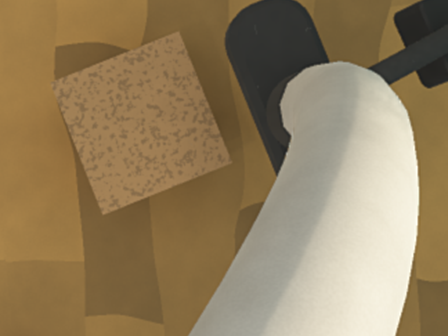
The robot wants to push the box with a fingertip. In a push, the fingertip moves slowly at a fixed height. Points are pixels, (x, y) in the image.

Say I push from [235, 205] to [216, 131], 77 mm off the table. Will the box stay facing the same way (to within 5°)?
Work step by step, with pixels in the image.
In the image, it goes mostly up.
The center of mass is at [139, 125].
The push's line passes right of the center of mass.
Pushing up, right of the center of mass, turns it counterclockwise.
Answer: No.
